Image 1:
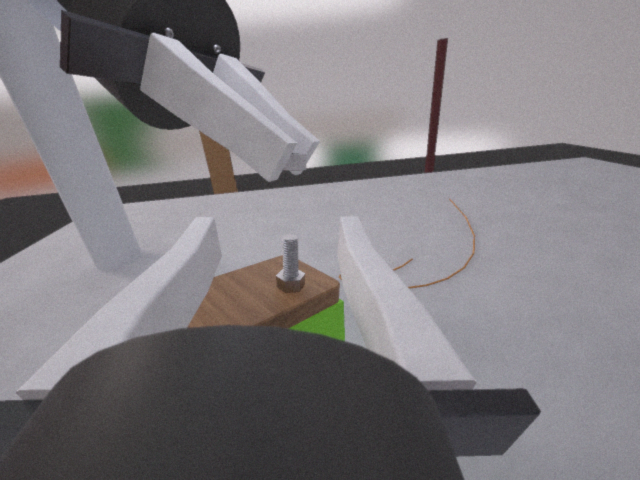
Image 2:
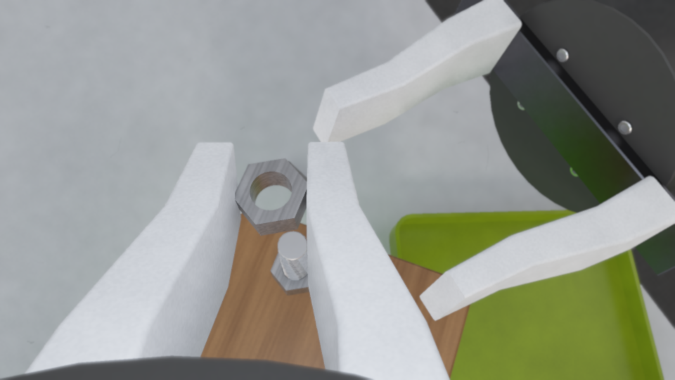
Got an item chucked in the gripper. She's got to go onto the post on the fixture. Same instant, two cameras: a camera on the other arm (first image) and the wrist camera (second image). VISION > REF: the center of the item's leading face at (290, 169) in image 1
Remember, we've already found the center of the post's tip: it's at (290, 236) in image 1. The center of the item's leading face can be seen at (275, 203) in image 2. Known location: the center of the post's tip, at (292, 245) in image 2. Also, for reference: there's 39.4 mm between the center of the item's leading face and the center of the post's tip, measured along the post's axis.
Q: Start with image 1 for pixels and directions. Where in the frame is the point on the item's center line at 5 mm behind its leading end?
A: (290, 160)

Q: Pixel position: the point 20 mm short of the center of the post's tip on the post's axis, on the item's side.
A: (290, 204)

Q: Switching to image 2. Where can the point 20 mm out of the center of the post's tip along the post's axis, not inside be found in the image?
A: (289, 224)

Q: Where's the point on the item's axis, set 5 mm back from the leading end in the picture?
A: (272, 196)

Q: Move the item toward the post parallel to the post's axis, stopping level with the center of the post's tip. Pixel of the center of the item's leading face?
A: (284, 249)

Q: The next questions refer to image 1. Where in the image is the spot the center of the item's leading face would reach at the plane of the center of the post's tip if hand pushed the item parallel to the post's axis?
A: (290, 235)

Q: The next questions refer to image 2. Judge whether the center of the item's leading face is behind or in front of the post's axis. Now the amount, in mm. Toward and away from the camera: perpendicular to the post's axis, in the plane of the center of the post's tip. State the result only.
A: in front, 1.0 mm

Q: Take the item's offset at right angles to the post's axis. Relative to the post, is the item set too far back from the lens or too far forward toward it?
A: Too far forward toward the lens, 1.0 mm.

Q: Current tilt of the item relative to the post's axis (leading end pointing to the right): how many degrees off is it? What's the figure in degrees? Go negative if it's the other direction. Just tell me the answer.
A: 3
